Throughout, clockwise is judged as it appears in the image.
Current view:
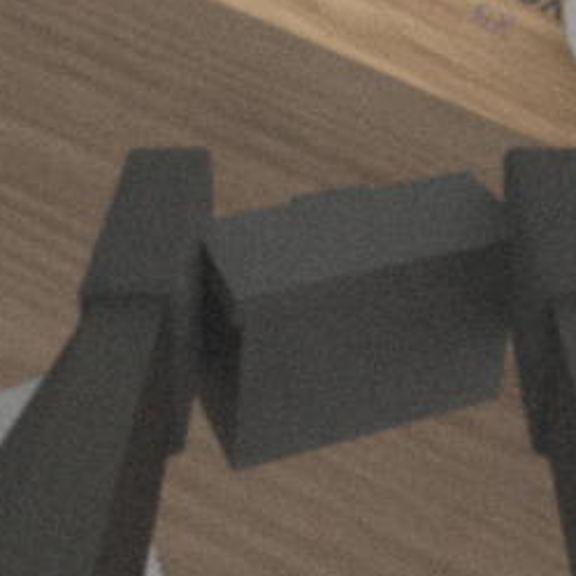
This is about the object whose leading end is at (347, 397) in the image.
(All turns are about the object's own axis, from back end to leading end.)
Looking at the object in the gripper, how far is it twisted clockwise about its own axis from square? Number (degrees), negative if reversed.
-25
